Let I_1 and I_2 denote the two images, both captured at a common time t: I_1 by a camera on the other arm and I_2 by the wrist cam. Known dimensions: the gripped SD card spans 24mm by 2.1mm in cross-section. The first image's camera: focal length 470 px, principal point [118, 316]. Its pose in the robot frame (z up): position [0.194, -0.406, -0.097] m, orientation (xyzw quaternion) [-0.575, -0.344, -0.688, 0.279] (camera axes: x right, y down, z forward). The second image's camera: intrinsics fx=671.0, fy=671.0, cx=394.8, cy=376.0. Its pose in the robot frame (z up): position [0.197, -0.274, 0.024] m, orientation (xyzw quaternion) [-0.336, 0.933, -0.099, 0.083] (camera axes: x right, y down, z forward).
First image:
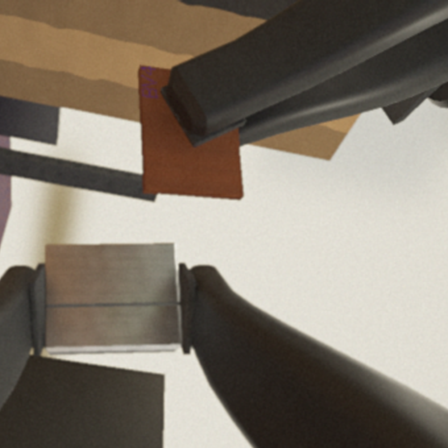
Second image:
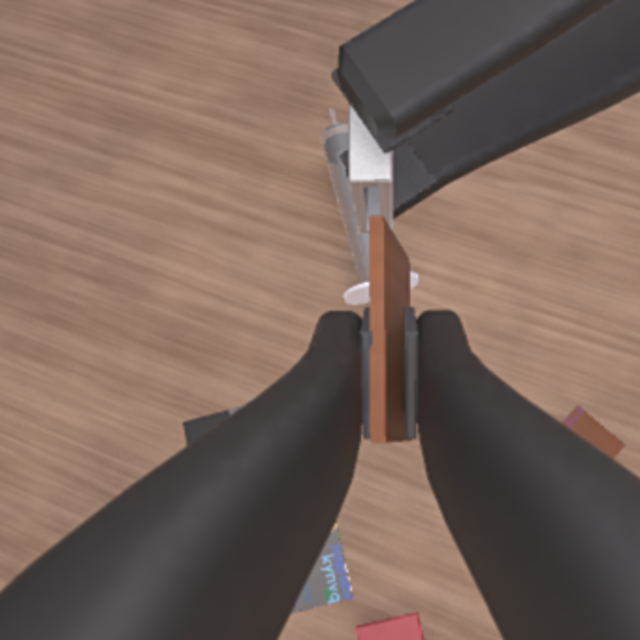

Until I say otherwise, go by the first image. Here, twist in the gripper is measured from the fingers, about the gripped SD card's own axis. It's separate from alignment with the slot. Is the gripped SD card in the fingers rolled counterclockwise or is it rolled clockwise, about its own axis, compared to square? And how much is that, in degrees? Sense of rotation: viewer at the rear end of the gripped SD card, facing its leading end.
10 deg counterclockwise
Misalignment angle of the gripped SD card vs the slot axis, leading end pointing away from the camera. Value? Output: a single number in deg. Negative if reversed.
0
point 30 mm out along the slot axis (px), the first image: [107, 131]
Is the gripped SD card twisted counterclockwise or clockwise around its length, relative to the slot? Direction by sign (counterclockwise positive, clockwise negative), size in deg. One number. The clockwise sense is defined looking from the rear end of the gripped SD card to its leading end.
10
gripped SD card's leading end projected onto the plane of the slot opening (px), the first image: [197, 242]
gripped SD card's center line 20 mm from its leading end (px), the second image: [392, 364]
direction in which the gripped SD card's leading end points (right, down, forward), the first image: [0.03, 0.98, -0.20]
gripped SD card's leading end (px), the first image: [194, 195]
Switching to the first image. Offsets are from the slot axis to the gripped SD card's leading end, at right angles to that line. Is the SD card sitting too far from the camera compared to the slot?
No
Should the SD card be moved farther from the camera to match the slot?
Yes
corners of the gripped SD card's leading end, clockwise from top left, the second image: [368, 215], [383, 214], [409, 258], [398, 258]
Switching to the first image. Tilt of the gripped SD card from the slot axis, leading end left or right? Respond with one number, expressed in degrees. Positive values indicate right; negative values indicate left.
0
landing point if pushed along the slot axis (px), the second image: [390, 170]
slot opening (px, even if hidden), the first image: [110, 248]
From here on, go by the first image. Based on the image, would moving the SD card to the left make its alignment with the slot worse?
No
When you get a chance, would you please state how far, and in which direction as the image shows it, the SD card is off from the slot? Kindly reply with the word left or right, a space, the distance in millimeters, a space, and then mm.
right 19.8 mm
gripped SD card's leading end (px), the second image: [391, 239]
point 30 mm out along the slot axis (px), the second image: [374, 368]
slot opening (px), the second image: [373, 210]
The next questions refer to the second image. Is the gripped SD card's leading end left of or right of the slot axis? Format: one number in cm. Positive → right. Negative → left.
0.31
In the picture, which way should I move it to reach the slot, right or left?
left
